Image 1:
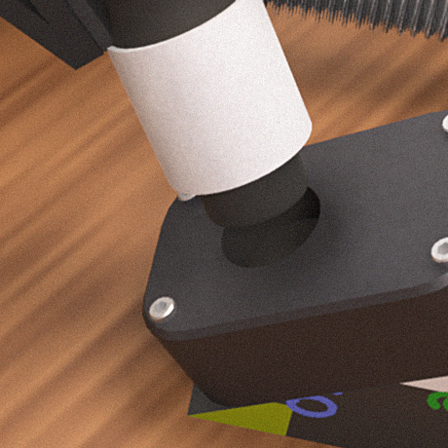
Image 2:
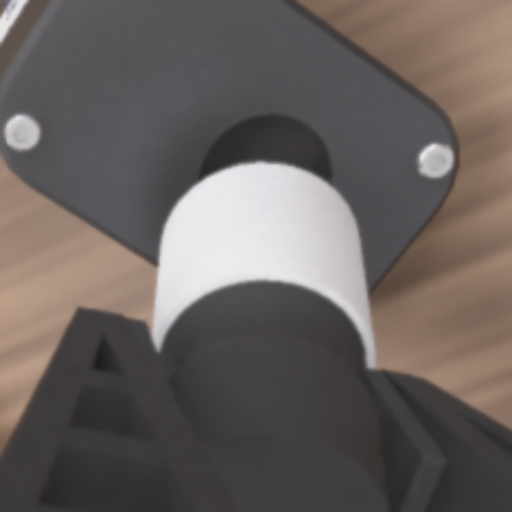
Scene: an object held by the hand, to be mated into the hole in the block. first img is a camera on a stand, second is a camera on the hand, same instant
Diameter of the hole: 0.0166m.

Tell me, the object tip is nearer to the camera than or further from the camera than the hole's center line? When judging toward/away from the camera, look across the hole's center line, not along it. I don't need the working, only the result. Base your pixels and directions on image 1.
Further

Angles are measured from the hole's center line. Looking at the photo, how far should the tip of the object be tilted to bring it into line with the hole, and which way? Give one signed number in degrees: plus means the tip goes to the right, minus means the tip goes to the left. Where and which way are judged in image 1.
10.5°

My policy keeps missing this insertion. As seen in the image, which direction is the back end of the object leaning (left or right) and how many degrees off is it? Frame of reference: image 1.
Right, 10.5 degrees

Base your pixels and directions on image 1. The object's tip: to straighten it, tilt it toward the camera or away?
Away, by 11.5°.

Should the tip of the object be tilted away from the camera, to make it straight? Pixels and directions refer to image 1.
Yes
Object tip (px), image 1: (259, 198)
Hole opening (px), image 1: (270, 224)
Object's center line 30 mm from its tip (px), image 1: (184, 27)
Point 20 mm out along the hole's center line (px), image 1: (207, 136)
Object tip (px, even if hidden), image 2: (258, 217)
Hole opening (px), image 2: (265, 181)
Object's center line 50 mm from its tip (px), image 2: (262, 472)
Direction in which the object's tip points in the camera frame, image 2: [0.16, -0.60, 0.78]
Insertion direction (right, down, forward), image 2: [-0.03, -0.44, 0.90]
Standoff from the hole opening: 0.002 m
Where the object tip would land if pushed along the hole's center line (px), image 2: (254, 212)
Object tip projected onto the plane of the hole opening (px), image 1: (265, 208)
